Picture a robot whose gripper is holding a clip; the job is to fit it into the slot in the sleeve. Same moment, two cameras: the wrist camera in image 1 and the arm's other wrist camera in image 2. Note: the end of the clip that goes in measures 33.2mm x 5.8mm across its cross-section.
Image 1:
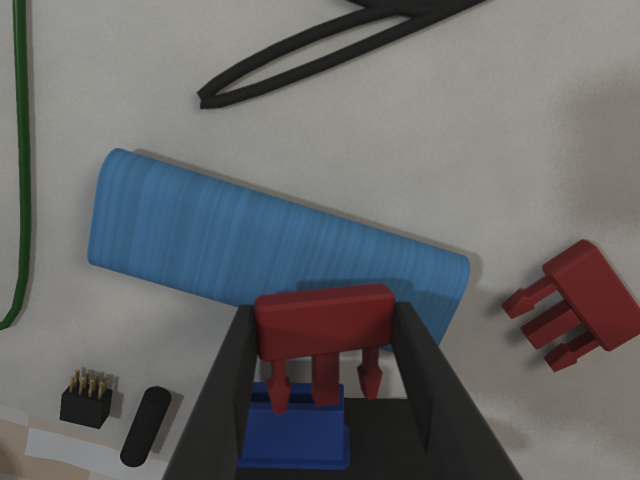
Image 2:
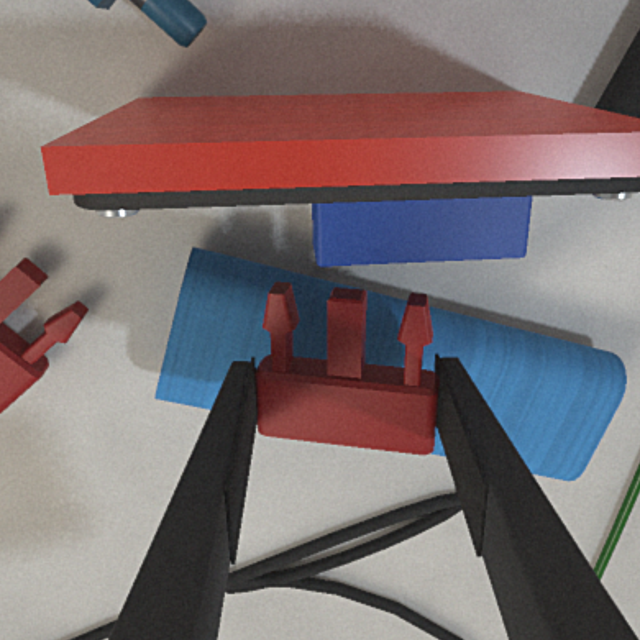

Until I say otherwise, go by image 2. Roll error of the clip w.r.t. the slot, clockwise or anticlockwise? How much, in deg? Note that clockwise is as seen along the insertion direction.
anticlockwise, 16°

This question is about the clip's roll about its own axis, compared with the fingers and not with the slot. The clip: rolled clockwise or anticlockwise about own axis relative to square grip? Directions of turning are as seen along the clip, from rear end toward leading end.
anticlockwise

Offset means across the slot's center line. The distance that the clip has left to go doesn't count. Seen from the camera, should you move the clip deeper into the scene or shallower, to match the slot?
Deeper

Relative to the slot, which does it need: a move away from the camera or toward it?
away

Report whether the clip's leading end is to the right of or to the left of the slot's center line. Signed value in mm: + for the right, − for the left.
-13.3

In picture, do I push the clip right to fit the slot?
Yes

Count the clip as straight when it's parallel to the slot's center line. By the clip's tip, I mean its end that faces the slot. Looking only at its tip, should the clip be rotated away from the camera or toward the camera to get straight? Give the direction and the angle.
Away from the camera, 2°

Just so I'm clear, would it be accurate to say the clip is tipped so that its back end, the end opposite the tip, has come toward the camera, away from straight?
No

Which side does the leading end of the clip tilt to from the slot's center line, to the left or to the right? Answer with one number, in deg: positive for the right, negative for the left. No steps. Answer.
1
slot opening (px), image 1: [277, 395]
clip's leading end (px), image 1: [324, 400]
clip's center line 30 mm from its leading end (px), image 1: [325, 305]
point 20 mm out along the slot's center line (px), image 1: [274, 339]
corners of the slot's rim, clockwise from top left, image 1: [225, 387], [332, 389], [332, 403], [220, 401]
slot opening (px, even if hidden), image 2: [416, 251]
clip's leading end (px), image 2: [347, 293]
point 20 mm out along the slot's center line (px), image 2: [412, 339]
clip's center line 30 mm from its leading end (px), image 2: [345, 422]
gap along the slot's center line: 5.1 mm
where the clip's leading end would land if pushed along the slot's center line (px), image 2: [347, 268]
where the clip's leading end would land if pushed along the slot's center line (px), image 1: [324, 414]

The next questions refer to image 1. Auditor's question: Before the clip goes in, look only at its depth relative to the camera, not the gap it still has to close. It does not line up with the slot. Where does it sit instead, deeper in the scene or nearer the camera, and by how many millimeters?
Nearer the camera, 9.3 mm
